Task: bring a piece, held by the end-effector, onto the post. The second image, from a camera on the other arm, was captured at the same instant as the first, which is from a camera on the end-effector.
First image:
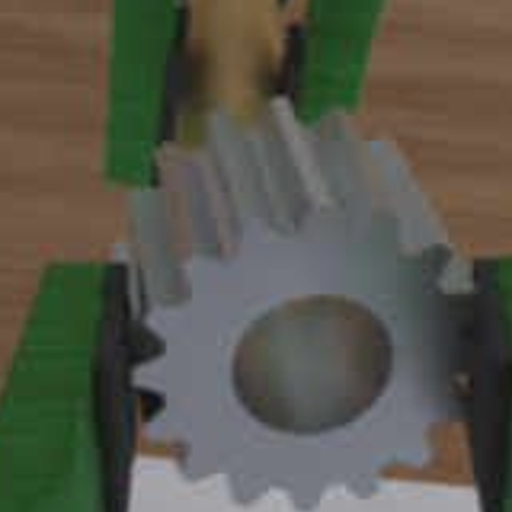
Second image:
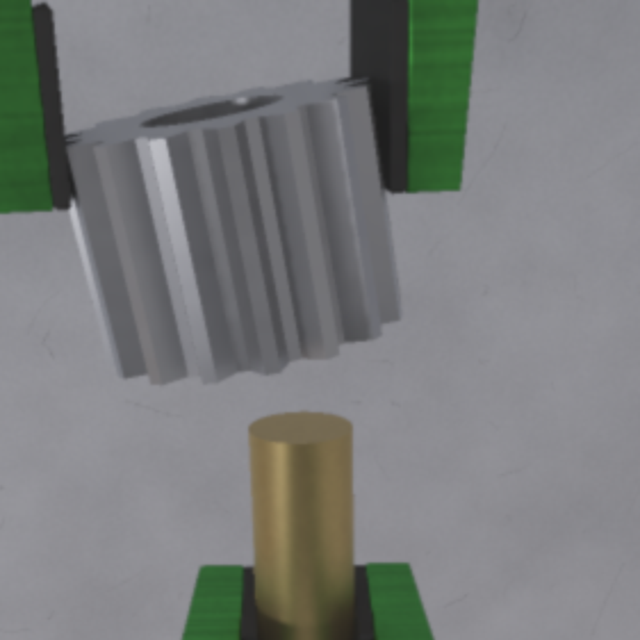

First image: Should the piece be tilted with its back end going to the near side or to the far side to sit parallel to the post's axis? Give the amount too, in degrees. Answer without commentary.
far side, 1°

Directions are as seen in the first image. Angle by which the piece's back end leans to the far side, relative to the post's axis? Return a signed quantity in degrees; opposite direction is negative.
-1

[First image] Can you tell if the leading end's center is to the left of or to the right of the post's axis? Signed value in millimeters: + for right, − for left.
+4.3

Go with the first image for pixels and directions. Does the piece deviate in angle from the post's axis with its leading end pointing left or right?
left

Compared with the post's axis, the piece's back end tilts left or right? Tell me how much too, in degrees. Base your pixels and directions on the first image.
right, 9°

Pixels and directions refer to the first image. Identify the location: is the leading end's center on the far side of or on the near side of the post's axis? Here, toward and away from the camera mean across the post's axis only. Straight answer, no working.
near side
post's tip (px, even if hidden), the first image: (224, 216)
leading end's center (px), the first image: (272, 246)
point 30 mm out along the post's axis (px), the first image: (216, 400)
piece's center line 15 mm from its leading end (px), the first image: (303, 336)
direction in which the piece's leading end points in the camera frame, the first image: [-0.18, -0.49, 0.85]
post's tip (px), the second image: (300, 427)
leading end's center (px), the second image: (255, 333)
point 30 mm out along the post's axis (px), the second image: (292, 96)
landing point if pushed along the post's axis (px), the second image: (259, 438)
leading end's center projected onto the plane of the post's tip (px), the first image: (272, 192)

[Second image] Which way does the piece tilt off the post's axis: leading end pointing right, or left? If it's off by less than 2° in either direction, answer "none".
right

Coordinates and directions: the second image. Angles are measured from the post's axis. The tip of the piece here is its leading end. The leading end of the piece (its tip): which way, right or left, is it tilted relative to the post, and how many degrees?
Right, 9°
